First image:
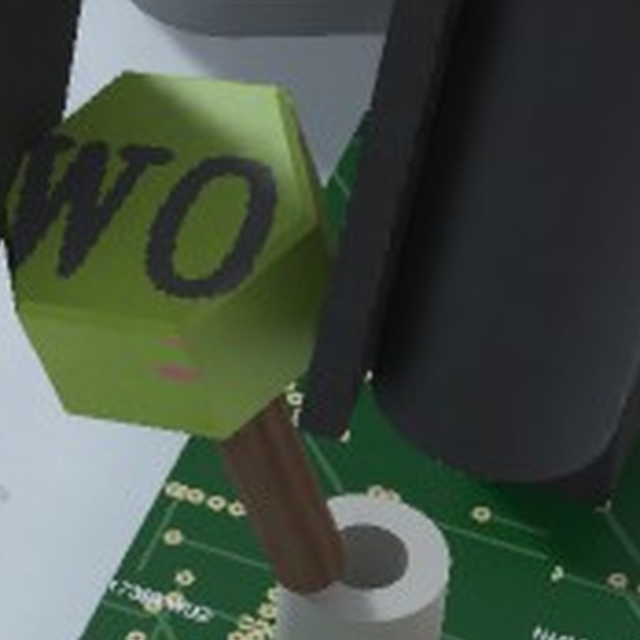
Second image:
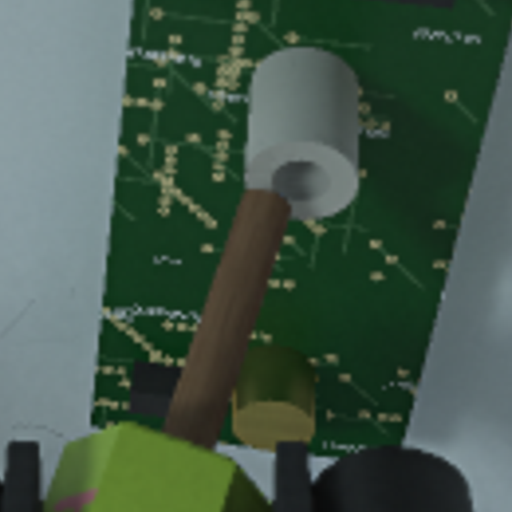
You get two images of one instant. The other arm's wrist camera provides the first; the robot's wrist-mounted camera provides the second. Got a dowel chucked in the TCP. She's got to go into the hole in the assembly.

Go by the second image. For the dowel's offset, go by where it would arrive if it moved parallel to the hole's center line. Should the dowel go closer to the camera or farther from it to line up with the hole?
Closer
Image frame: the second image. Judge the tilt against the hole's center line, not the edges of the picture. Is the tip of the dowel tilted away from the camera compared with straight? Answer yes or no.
no
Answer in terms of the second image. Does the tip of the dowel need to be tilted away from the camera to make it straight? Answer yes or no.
yes
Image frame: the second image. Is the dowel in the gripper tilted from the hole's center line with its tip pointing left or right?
right
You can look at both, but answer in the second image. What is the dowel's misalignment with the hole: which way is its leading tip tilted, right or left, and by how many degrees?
Right, 14 degrees
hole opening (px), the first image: (365,556)
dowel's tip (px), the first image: (309,560)
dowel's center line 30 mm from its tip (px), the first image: (159,218)
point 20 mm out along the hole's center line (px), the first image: (395,286)
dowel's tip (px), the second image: (267,203)
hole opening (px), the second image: (301,181)
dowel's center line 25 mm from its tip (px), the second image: (166,504)
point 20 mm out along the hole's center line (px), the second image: (294,395)
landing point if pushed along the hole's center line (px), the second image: (267,195)
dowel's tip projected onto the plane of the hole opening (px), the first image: (308,570)
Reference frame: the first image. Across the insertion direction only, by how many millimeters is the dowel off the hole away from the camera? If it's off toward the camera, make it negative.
-1 mm
